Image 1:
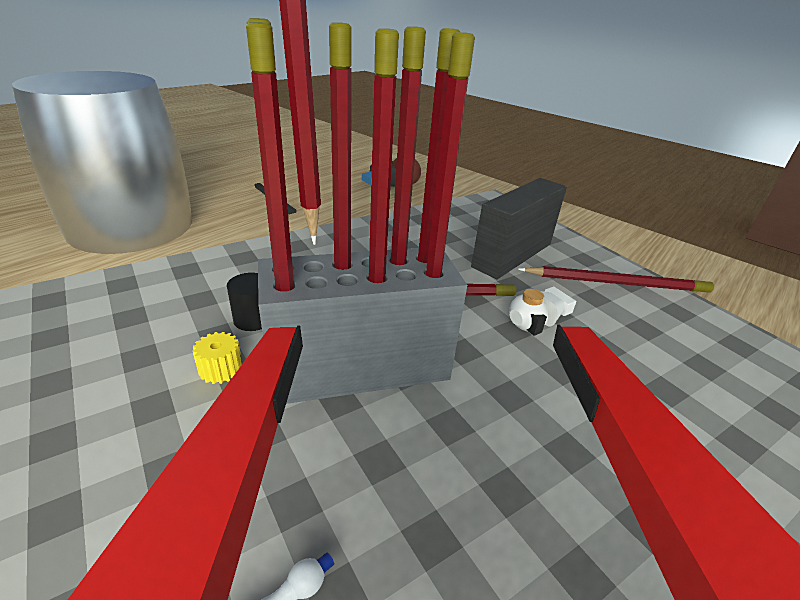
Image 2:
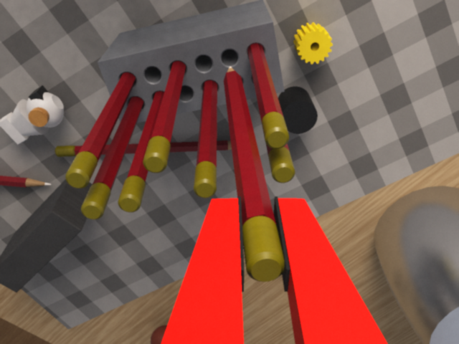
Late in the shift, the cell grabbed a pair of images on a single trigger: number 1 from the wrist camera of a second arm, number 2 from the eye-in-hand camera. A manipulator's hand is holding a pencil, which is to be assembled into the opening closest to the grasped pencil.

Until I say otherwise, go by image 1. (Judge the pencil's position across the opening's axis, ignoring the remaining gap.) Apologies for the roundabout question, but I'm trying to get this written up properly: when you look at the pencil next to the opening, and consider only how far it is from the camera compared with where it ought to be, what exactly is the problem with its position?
It's too close to the camera
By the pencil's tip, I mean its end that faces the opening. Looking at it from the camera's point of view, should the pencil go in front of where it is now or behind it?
behind
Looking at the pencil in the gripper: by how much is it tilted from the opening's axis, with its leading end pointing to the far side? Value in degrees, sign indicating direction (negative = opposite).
1.4
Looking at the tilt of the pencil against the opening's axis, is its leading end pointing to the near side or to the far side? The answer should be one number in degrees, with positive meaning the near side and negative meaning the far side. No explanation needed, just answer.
-1.4
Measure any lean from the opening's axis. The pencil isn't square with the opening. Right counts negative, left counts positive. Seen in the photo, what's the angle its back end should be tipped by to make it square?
-1.9°
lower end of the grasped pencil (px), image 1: [314, 244]
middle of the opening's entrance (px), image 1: [316, 282]
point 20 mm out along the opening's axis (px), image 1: [314, 244]
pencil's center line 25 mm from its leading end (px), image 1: [309, 189]
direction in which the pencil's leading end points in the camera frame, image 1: [-0.04, 0.80, 0.60]
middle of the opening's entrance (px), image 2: [229, 58]
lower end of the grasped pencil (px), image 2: [230, 67]
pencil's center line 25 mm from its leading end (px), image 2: [233, 83]
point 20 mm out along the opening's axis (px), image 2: [230, 70]
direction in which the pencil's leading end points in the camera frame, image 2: [-0.05, -0.49, 0.87]
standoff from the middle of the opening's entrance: 20.8 mm
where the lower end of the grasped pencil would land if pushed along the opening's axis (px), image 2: [229, 55]
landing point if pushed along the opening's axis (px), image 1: [316, 284]
